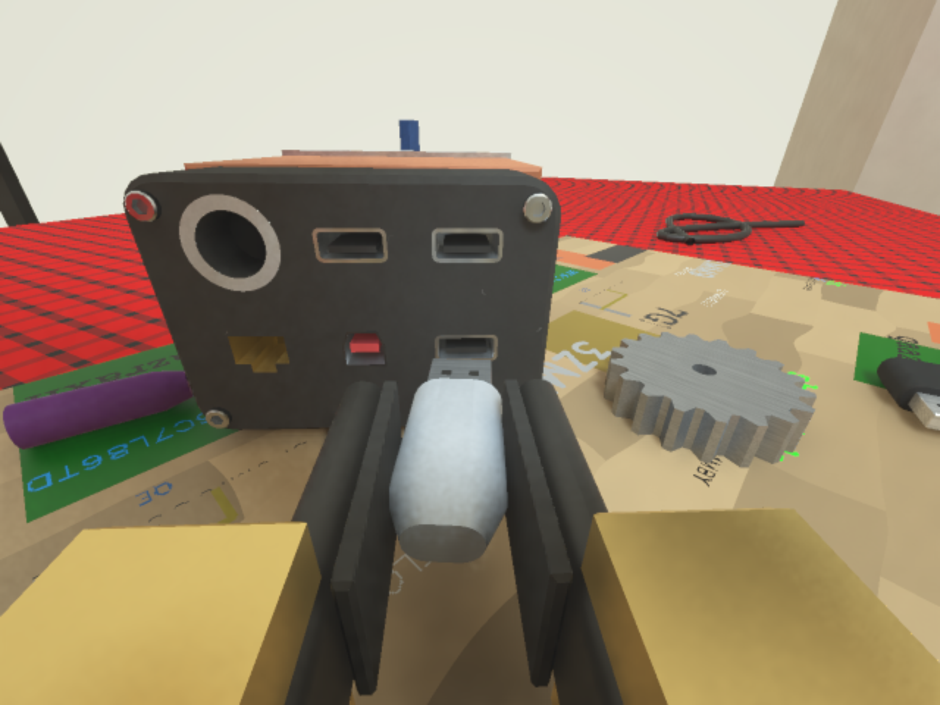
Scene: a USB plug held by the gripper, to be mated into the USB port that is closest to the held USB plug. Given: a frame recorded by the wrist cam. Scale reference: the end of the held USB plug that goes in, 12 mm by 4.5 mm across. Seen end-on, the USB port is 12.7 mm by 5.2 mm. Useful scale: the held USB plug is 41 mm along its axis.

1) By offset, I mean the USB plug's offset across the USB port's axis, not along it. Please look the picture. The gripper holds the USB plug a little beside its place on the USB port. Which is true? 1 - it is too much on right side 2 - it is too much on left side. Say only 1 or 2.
2
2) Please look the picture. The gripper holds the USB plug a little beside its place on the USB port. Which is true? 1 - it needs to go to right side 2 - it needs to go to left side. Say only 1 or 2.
1
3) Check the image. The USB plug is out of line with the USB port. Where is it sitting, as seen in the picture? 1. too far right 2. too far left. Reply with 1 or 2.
2
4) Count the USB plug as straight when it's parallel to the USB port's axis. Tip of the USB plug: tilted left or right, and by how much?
Right by 4.9°
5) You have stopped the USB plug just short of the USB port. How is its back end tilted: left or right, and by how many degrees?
Left, 4.9°
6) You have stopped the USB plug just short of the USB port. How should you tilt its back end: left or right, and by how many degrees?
Right, 4.9°
